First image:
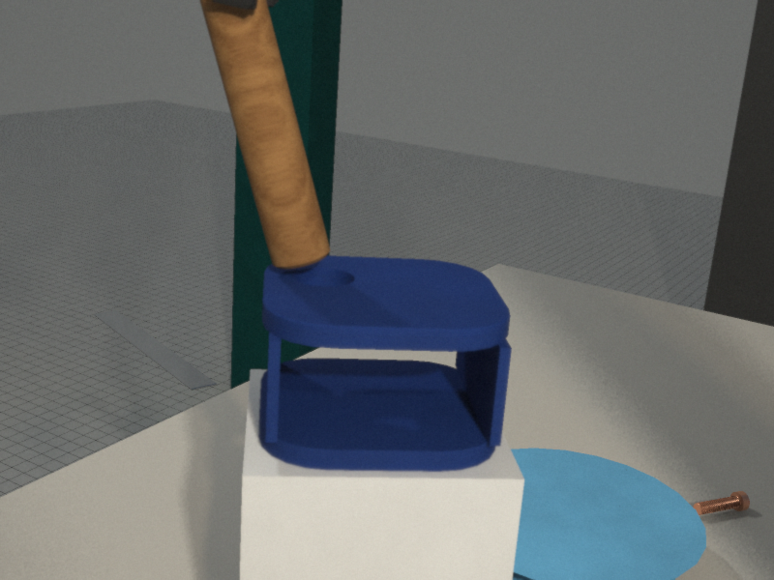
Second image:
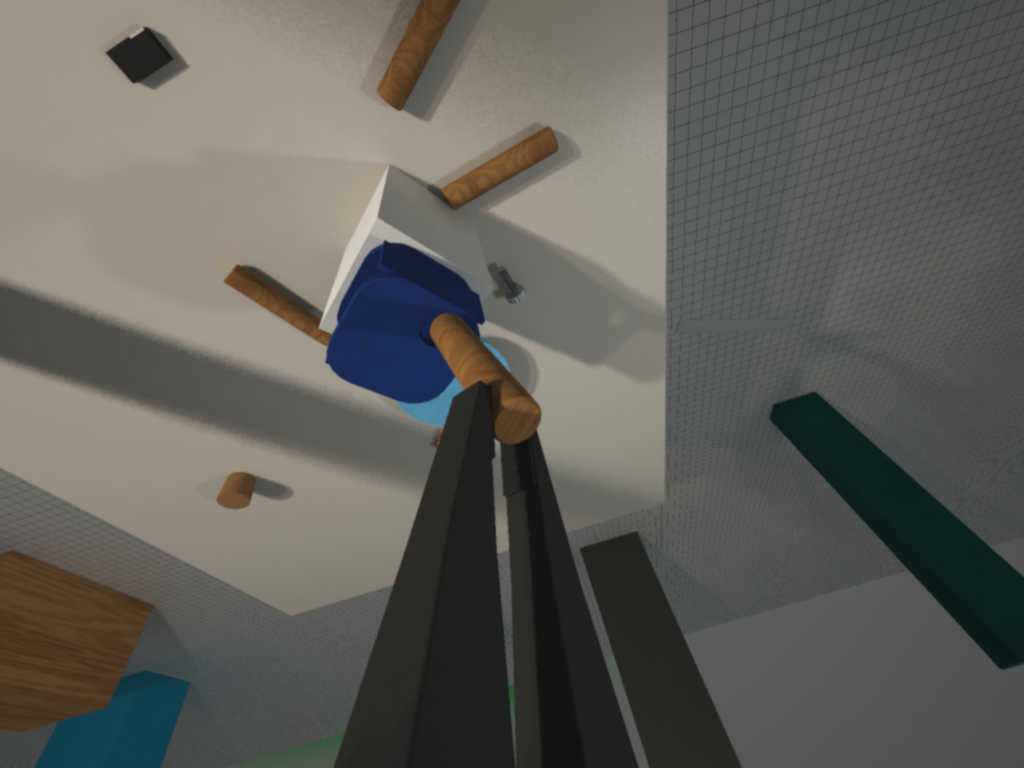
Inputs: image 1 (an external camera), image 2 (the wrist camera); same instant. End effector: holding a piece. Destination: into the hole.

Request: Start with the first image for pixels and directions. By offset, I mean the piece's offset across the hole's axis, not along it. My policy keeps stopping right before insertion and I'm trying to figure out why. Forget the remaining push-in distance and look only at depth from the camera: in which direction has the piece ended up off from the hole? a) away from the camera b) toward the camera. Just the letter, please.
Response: a

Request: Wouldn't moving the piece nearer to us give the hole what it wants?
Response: Yes

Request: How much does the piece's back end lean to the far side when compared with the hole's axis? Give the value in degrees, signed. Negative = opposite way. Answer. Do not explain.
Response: 2

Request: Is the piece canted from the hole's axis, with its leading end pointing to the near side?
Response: Yes

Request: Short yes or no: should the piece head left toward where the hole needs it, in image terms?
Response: No

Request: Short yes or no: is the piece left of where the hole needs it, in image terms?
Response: Yes

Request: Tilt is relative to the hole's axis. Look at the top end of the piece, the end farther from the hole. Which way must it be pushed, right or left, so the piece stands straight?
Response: Right

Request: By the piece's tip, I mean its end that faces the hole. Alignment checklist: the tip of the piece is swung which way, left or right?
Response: right
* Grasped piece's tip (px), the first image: (302, 260)
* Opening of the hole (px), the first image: (323, 276)
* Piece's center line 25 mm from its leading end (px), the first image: (280, 176)
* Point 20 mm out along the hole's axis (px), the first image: (327, 209)
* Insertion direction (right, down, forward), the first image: [-0.07, 0.95, 0.31]
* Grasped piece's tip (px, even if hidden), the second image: (447, 329)
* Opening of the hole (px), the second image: (437, 332)
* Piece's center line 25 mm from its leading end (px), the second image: (461, 348)
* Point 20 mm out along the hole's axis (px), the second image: (439, 356)
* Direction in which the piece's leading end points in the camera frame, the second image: [-0.38, -0.44, 0.81]
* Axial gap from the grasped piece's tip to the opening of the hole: 4.4 mm
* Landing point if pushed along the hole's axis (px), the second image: (446, 324)
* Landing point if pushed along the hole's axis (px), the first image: (301, 274)

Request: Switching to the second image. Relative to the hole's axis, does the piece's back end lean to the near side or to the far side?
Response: Near side

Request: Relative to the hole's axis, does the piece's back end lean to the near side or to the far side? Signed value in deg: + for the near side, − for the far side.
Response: 12
